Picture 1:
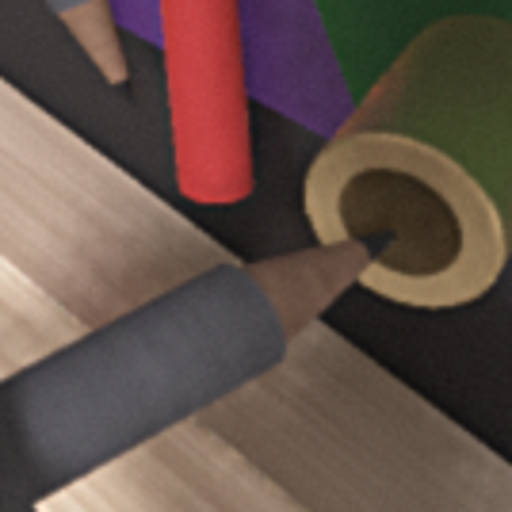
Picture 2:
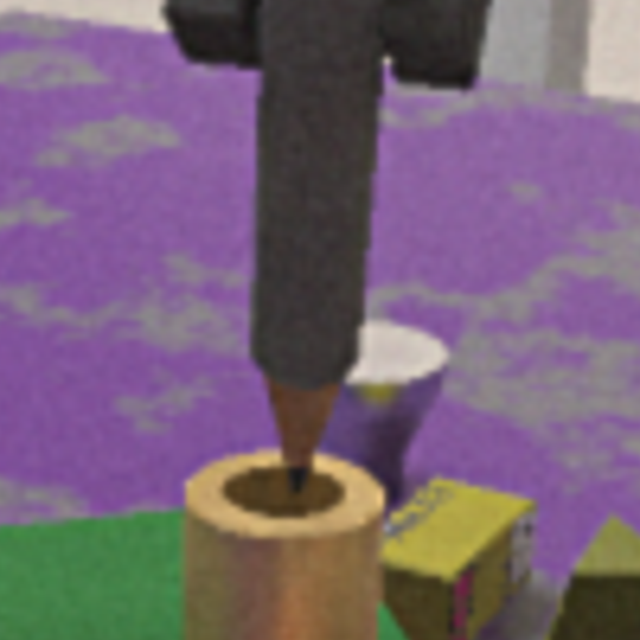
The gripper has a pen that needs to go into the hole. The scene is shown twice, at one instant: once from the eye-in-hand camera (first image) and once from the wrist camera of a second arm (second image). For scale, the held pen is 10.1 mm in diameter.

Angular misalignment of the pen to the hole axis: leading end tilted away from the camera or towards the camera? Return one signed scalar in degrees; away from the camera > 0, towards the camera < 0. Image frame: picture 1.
-13

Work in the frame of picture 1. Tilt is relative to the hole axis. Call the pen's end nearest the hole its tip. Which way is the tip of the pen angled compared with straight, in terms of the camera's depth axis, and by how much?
Toward the camera, 13°

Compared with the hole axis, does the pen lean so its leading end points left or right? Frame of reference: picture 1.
Right

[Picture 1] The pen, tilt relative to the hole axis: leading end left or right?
Right

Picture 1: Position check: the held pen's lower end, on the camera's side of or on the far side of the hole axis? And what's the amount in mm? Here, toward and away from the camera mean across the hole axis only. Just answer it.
Far side, 1.3 mm
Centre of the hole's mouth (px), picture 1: (398, 222)
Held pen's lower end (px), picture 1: (393, 233)
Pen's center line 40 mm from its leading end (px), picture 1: (65, 414)
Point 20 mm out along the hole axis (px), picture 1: (320, 337)
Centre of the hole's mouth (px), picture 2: (284, 491)
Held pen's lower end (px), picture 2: (296, 490)
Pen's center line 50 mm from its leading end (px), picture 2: (321, 74)
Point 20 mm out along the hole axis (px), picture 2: (289, 293)
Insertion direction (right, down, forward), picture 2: [-0.03, 0.86, 0.51]
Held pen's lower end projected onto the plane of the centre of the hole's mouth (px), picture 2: (296, 493)
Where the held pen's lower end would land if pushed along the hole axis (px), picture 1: (394, 231)

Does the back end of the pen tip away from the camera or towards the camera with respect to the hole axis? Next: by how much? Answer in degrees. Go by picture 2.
Towards, 23 degrees

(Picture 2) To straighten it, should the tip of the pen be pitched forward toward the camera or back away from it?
The tip should be pitched forward toward the camera.
